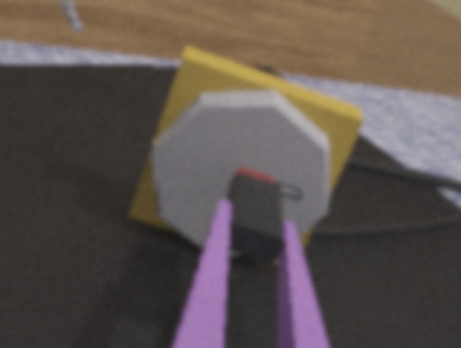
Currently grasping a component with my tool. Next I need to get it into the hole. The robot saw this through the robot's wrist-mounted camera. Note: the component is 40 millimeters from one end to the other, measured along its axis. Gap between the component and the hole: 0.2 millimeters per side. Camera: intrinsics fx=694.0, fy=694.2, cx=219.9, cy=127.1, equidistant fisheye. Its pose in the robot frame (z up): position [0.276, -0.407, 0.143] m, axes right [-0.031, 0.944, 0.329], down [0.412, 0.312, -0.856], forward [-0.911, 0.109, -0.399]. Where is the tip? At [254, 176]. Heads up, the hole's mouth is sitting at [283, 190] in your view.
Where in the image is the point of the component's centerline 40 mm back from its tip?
[253, 243]
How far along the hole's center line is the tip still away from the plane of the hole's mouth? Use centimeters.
0.81 cm
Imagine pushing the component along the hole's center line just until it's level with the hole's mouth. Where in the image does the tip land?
[255, 165]
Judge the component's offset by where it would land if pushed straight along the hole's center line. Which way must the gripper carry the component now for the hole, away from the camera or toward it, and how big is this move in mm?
Away from the camera, 9.7 mm.
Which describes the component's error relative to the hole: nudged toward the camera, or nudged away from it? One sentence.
It's nudged toward the camera.
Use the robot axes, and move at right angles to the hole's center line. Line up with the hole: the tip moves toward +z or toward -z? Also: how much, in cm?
-z, 0.54 cm
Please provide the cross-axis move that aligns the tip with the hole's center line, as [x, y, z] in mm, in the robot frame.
[0.3, 12.5, -5.4]
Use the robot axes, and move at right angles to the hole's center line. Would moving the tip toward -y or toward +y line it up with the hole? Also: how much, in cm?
+y, 1.25 cm
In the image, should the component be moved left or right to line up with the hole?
Right
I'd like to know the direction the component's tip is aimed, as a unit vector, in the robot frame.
[-1.00, 0.02, 0.00]
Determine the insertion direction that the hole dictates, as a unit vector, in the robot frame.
[-1.00, 0.03, 0.00]
